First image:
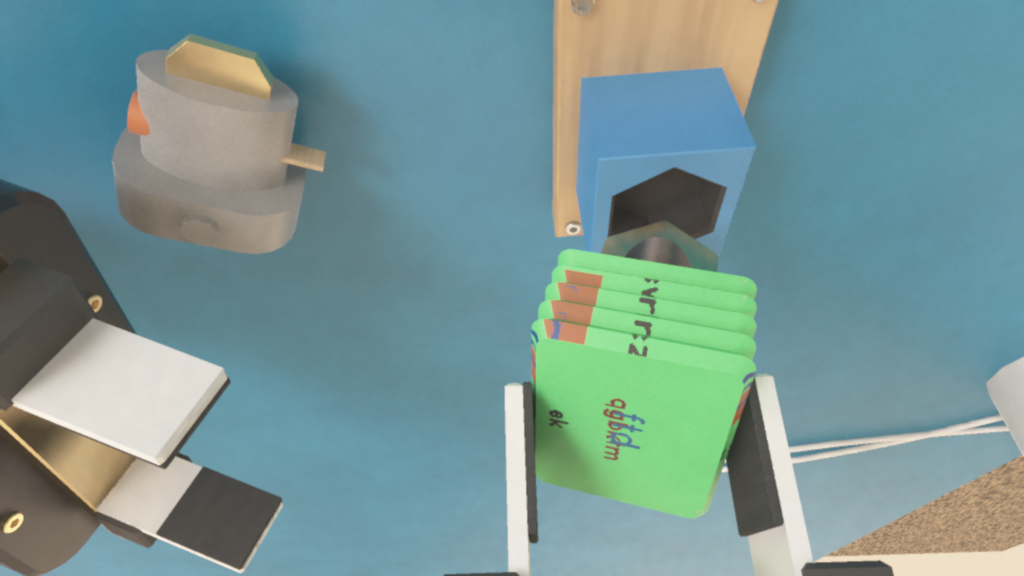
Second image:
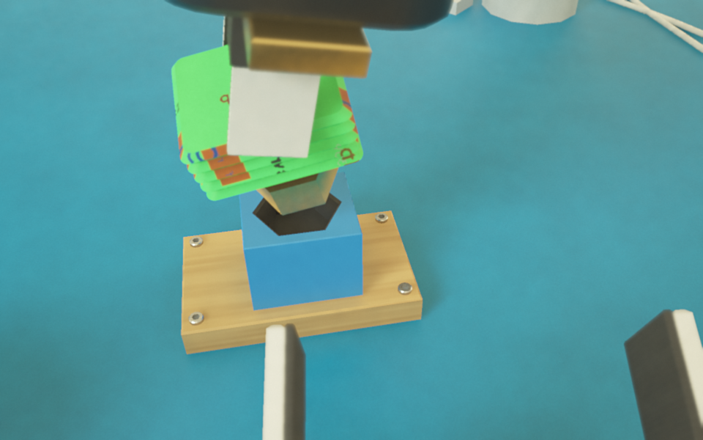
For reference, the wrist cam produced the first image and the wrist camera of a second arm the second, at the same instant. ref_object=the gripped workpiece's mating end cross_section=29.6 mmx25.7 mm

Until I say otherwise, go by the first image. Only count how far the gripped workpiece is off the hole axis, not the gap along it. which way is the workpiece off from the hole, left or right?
left

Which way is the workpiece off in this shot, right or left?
It's off to the left.

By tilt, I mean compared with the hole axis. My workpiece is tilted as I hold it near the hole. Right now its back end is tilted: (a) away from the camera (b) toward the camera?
b

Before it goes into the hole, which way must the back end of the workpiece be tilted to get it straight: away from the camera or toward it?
The back end must be tilted 18° away from the camera.

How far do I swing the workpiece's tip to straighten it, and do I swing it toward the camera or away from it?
18°, toward the camera

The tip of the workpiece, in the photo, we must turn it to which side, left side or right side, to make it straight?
left

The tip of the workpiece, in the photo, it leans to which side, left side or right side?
right
